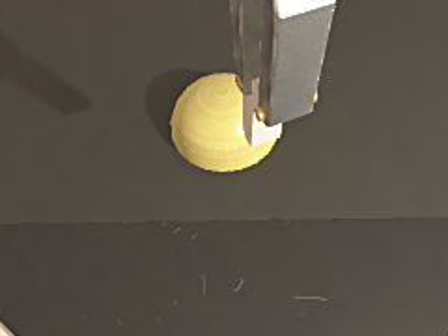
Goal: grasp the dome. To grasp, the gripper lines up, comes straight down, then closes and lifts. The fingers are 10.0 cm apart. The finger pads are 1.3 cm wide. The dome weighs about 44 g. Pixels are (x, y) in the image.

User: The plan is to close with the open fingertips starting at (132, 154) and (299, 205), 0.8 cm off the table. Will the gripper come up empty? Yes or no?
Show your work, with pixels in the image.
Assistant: Way in: clear.
Between the pads: nothing. They close 0.3 cm to the side of it.
Answer: Yes
